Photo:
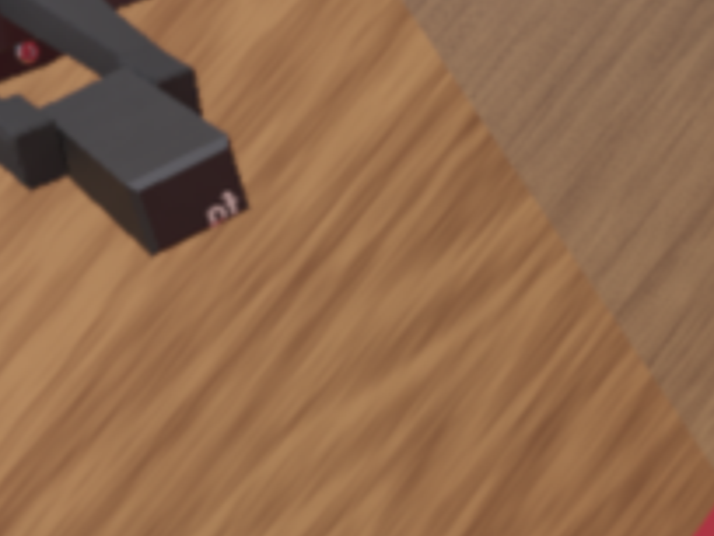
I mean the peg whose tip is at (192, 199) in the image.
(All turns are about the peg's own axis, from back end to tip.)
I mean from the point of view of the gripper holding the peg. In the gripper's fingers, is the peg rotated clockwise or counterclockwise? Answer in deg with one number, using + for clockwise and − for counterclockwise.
6
